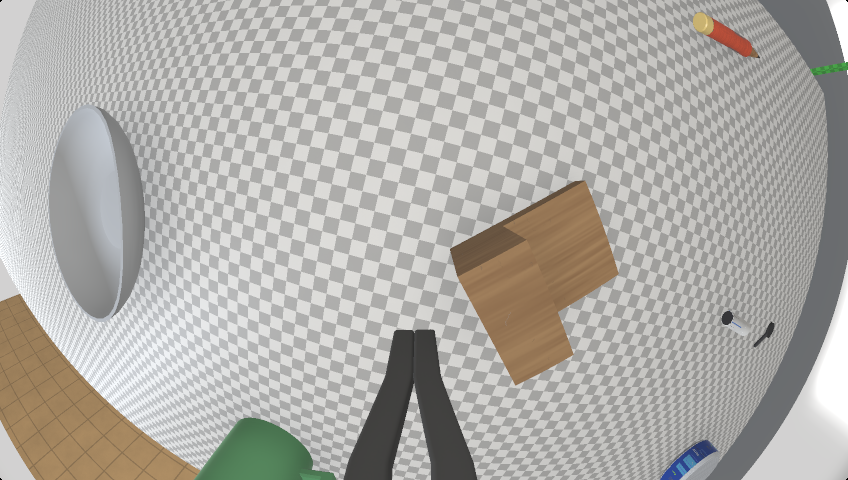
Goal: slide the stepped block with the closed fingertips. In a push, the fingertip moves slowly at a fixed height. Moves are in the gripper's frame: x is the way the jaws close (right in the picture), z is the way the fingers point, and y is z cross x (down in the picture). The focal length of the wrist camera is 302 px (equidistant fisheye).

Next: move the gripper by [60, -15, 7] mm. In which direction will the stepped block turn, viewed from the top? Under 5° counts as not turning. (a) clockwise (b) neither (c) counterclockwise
b

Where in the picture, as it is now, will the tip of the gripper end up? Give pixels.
[545, 294]

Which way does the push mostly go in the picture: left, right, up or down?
right

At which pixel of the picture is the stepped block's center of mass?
[526, 282]

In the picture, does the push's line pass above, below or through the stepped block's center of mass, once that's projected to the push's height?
Through it
